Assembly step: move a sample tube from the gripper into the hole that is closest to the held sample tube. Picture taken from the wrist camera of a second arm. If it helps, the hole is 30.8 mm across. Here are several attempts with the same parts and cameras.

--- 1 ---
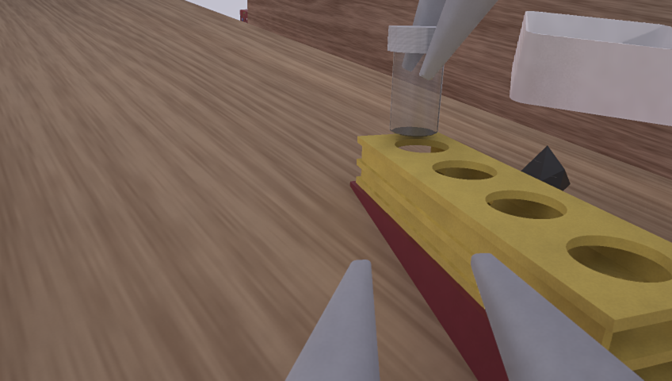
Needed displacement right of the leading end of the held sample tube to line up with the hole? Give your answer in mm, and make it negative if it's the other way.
5
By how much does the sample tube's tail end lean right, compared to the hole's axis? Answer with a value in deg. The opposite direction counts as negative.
0.0
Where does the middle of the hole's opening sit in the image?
(421, 145)
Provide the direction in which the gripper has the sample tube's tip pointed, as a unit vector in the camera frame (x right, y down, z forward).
[-0.02, 0.94, 0.35]

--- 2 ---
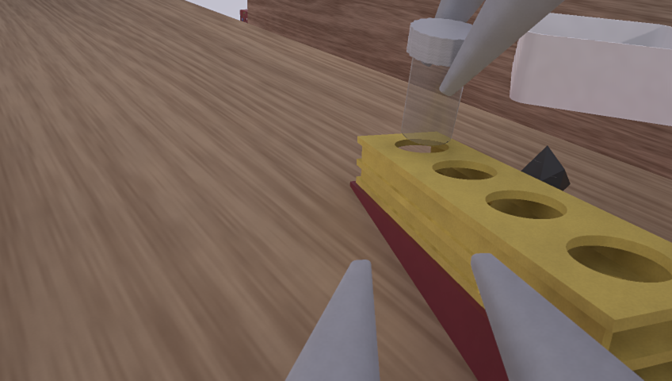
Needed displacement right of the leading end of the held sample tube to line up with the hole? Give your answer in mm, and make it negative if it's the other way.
-2
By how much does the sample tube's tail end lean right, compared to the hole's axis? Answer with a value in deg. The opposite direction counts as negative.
5.5
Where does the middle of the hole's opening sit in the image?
(421, 145)
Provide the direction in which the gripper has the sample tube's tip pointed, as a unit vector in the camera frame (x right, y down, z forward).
[-0.06, 0.82, 0.57]

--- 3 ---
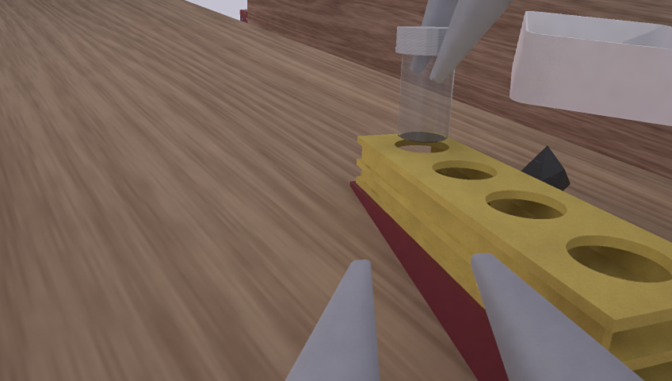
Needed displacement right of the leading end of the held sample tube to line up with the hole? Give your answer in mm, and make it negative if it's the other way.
0
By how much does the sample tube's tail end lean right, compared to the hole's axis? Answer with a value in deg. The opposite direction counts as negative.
0.0
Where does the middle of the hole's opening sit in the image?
(421, 145)
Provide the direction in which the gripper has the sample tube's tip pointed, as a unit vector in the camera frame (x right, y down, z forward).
[-0.02, 0.94, 0.35]
